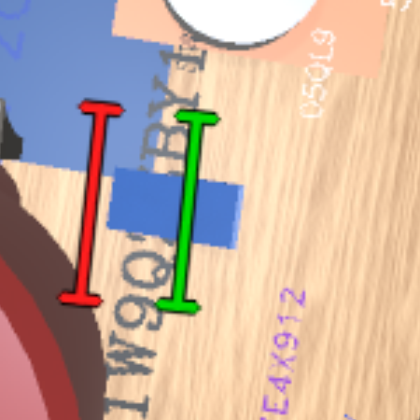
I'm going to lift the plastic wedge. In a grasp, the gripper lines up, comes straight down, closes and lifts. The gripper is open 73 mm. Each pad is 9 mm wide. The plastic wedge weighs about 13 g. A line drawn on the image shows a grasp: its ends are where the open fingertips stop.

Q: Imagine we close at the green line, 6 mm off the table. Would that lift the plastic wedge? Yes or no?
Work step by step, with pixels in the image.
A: Open fingertips: (177, 306) and (197, 117)
Way in: clear.
The fingers overlap it by 10 mm from their tips.
Width at the pads: 23 mm
Once gripped, the pads press on it head-on.
Weight: about 13 g
Center of mass: (189, 209), 1 mm horizontally from the middle of where it's gripped
The pads can hold that.
Answer: Yes
